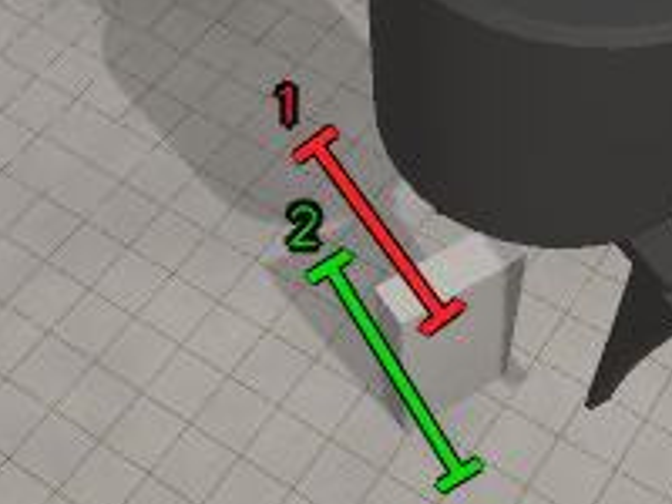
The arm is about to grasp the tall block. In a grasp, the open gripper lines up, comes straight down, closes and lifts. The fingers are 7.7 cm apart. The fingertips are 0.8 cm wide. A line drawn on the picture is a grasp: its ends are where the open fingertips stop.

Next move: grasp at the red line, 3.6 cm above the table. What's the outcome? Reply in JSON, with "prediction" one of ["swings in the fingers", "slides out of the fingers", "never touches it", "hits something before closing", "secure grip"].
{"prediction": "hits something before closing"}
